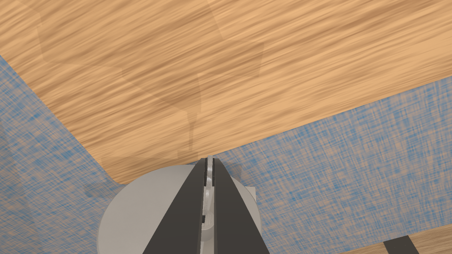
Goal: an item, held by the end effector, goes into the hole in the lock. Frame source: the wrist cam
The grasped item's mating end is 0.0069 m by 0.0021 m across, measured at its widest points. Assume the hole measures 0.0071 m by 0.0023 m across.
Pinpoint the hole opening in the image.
(203, 219)

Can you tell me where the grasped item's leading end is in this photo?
(205, 213)

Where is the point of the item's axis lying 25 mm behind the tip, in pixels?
(207, 189)

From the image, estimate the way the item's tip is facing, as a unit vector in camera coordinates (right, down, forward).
[-0.10, 0.86, 0.50]

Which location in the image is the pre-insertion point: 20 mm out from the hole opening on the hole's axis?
(203, 200)

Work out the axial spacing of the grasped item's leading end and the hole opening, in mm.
0.2

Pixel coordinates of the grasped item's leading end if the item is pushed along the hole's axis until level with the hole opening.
(205, 214)

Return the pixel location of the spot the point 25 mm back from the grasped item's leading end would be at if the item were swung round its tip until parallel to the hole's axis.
(205, 190)

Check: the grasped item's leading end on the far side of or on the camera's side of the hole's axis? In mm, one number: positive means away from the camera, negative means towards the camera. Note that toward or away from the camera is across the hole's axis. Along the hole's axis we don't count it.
4.6

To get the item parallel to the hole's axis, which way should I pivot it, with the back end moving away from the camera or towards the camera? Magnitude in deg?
2° towards

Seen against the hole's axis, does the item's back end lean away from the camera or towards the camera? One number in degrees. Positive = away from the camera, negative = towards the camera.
2

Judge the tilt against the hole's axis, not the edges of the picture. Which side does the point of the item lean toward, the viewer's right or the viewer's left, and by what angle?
The viewer's left, 3°

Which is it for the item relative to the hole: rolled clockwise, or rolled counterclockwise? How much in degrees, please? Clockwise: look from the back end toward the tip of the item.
Can't tell exactly from this view: somewhere between 1° clockwise and 30° counterclockwise. I'd look again from closer, or from another side.

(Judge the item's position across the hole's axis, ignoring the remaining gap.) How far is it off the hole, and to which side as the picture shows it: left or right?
1.3 mm to the right

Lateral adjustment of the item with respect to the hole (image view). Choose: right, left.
Left

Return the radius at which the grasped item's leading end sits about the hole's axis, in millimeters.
4.8
